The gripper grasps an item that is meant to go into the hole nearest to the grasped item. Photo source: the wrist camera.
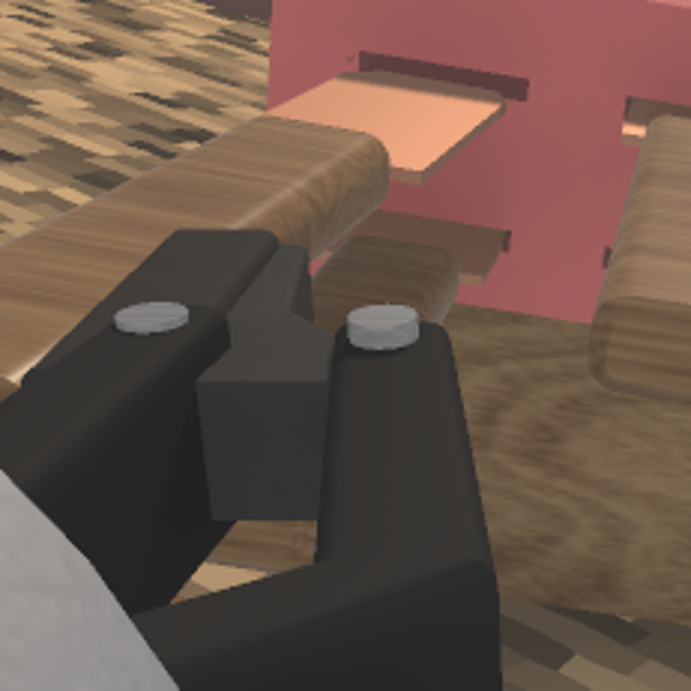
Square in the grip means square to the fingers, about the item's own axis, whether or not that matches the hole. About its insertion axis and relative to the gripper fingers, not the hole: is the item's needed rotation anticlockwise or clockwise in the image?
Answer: anticlockwise

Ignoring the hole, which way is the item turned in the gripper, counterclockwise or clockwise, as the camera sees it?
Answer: It's turned clockwise in the gripper.

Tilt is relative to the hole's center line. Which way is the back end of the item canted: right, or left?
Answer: It's canted left.
